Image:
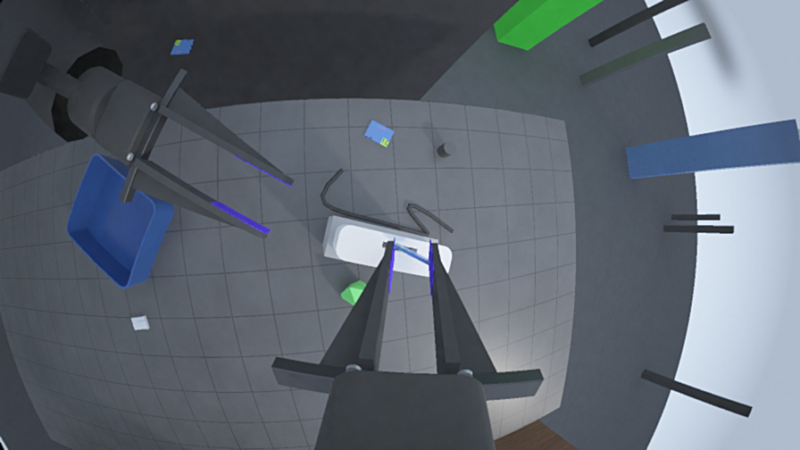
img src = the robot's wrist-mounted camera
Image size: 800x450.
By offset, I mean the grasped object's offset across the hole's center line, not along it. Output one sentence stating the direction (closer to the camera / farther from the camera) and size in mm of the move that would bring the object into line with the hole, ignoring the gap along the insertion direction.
Move it 7.3 mm closer to the camera.
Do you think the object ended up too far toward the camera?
No
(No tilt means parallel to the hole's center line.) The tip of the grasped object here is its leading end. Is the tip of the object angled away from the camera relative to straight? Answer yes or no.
yes
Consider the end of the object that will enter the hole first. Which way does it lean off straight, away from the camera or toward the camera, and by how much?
Away from the camera, 18.1°
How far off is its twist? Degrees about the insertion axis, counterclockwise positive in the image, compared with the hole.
-14.9
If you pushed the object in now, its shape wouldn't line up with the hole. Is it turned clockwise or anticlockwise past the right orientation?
It's turned clockwise past it.
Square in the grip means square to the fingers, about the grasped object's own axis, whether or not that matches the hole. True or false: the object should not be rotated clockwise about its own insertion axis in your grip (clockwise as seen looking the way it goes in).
True
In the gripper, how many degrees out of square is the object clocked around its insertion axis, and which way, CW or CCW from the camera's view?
24.8° CW
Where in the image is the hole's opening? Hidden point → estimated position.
(399, 248)
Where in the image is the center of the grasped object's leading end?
(411, 251)
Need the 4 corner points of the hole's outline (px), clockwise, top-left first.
(383, 241), (417, 248), (416, 254), (381, 247)
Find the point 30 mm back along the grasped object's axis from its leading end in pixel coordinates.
(411, 254)
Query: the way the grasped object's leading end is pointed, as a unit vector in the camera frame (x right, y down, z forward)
[0.02, 0.04, 1.00]
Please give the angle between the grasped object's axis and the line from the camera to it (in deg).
3.2 degrees
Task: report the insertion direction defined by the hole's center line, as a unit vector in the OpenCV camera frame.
[-0.29, -0.01, 0.96]
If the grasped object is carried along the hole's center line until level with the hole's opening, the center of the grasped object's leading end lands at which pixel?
(409, 251)
